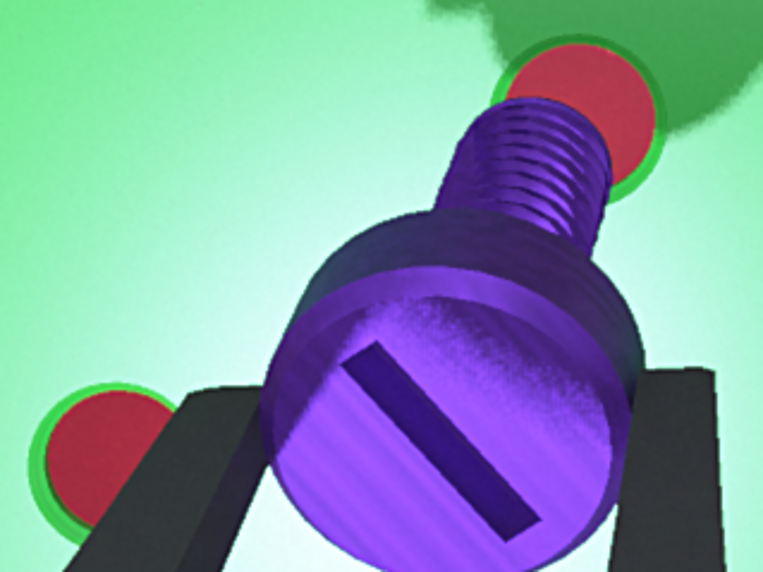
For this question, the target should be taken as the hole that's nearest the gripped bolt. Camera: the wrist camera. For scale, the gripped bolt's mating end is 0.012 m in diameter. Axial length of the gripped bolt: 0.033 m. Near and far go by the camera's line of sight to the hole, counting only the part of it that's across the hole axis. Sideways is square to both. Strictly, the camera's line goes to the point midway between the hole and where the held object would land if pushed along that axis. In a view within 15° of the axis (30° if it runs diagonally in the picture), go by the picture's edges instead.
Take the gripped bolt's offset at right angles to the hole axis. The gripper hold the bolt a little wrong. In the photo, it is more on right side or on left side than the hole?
Left side
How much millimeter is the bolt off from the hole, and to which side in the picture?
2 mm to the left
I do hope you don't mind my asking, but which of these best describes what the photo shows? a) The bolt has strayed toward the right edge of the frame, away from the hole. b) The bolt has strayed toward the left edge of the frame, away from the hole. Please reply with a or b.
b
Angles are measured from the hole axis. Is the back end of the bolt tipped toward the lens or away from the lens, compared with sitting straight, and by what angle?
Away from the lens, 14.1°
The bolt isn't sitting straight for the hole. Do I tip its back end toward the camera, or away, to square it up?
Toward
